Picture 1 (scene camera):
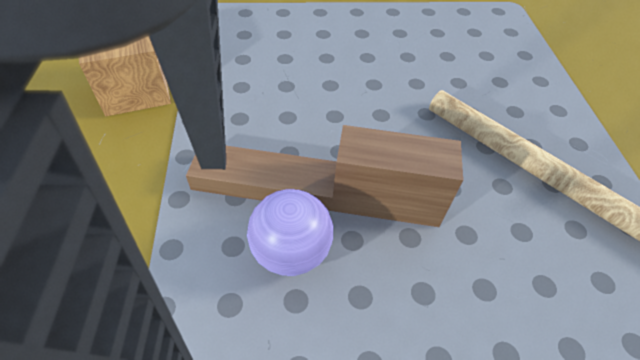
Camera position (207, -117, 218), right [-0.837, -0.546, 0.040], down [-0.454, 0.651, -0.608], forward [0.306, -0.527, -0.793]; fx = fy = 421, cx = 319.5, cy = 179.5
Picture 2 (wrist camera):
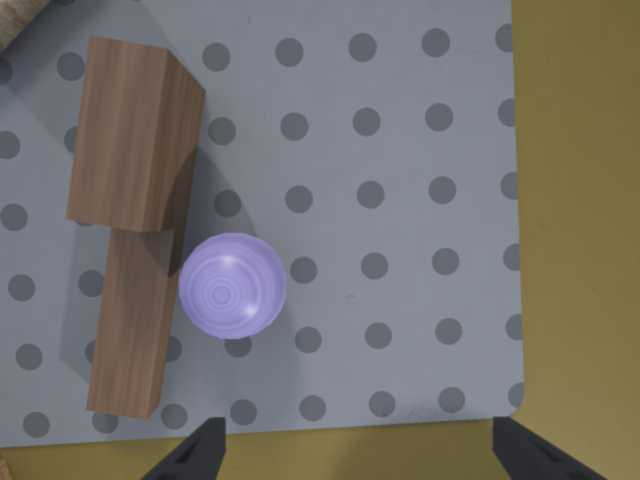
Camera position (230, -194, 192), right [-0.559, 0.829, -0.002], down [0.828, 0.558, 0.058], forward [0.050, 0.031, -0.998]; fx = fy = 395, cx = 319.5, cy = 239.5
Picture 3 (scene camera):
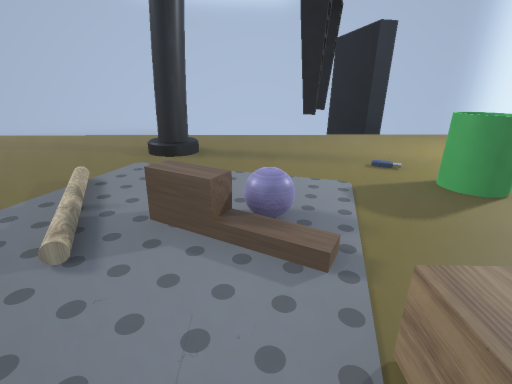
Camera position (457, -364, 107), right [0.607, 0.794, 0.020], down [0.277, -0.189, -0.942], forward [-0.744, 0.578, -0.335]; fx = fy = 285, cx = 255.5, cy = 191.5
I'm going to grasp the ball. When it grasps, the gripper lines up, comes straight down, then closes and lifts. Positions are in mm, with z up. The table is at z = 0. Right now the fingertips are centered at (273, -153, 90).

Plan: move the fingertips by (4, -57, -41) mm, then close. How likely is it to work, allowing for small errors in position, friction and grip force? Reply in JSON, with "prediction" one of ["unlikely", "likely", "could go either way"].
{"prediction": "unlikely"}
